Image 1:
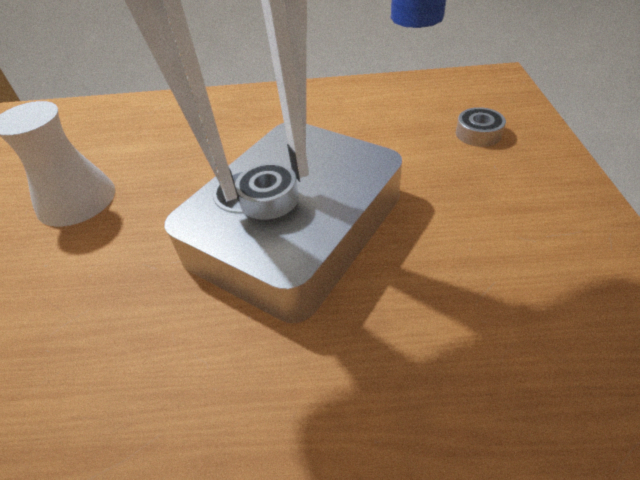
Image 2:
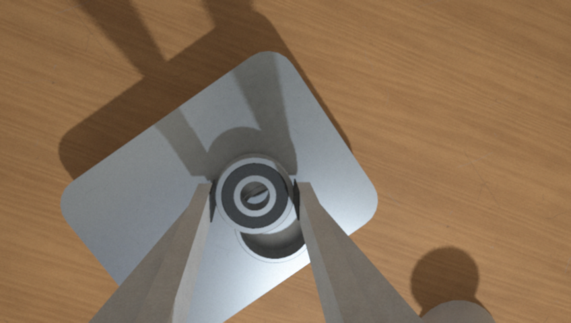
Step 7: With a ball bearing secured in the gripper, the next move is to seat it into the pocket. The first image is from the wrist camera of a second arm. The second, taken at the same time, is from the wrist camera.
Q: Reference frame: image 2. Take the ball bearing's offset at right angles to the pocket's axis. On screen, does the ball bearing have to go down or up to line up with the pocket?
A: Down

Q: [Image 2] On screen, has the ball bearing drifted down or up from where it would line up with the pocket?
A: Up

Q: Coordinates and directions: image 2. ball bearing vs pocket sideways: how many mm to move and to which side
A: 8.6 mm, right

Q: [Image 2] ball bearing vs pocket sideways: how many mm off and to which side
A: 8.6 mm, left

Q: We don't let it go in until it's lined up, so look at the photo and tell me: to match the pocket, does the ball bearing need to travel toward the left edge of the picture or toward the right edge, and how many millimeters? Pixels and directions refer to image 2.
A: Toward the right edge, 8.6 mm
